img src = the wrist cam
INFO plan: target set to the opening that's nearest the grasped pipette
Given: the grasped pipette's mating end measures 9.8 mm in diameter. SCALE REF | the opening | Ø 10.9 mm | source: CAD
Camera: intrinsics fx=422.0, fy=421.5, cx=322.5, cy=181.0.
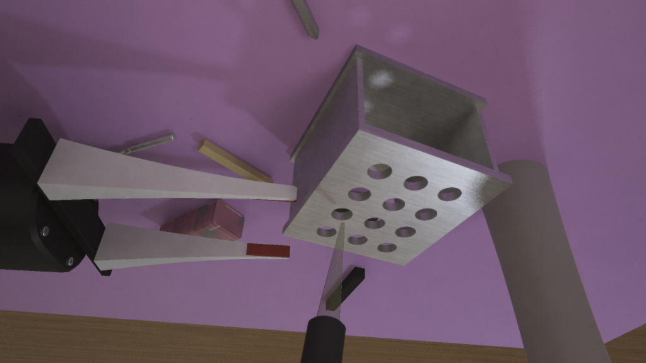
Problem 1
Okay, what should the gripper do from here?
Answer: Tilt the grasped pipette's tail end 7° right and 8° to the far side, pivoting on its tip. Move the grasped pipette 3.2 mm to the far side. Then slide it straight in.
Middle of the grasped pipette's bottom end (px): (342, 223)
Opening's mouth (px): (341, 214)
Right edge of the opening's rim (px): (352, 214)
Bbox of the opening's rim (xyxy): [331, 208, 352, 220]
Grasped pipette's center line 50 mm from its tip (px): (328, 317)
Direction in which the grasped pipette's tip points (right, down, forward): [0.15, -0.68, 0.72]
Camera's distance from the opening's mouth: 21.3 cm
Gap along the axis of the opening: 7.5 mm
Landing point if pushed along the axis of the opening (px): (342, 210)
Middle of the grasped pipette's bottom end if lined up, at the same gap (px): (341, 227)
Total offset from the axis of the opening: 3.2 mm
